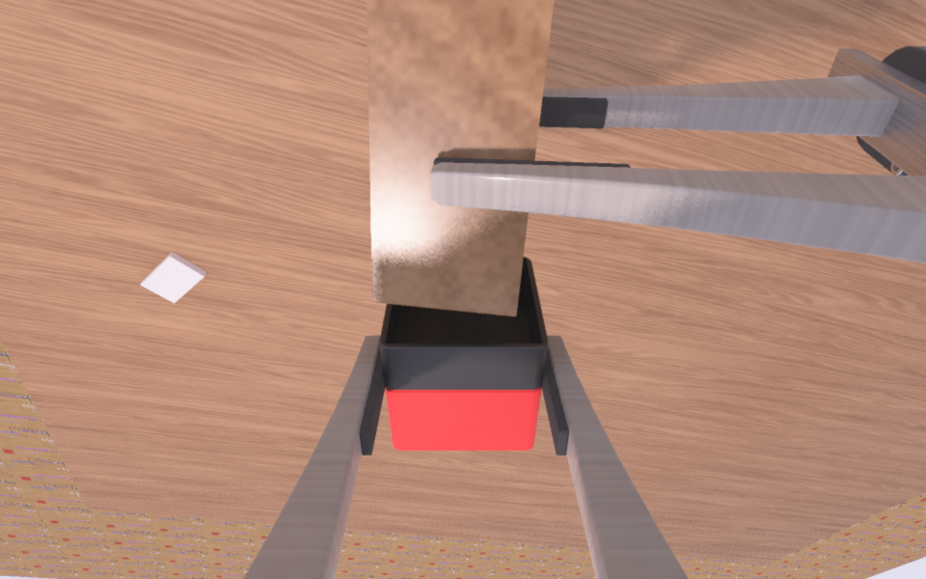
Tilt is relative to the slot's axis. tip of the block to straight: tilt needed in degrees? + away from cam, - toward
+11°
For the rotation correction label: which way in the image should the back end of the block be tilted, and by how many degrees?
Left, 3°
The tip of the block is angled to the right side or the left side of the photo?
It is angled to the left side.
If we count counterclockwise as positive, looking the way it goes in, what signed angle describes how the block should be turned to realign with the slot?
6°
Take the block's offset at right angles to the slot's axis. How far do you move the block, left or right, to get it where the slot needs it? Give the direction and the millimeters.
3 mm right
